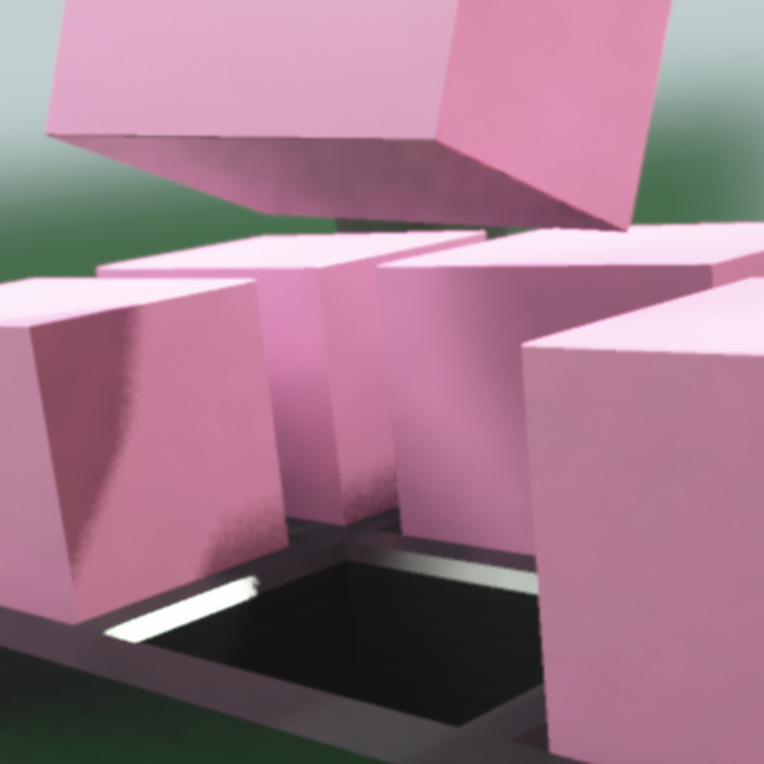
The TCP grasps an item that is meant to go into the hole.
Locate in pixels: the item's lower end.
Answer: (334, 184)
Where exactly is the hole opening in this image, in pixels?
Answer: (391, 617)
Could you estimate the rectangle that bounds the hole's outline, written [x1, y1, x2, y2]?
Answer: [124, 546, 676, 717]
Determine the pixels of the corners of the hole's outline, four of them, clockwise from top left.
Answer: (124, 630), (344, 546), (676, 603), (456, 717)
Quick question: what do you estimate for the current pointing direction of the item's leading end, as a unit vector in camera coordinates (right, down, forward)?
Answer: [-0.17, 0.98, 0.10]
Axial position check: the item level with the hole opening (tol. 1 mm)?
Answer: no
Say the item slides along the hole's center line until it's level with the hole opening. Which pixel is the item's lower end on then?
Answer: (380, 620)
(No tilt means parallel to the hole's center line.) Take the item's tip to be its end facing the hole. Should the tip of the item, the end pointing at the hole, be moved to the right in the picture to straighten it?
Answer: Yes
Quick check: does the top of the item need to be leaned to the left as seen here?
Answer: Yes.
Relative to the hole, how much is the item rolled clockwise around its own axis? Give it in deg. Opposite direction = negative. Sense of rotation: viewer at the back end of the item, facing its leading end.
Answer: -6
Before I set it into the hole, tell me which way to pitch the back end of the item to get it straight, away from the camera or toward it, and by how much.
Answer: Toward the camera by 13°
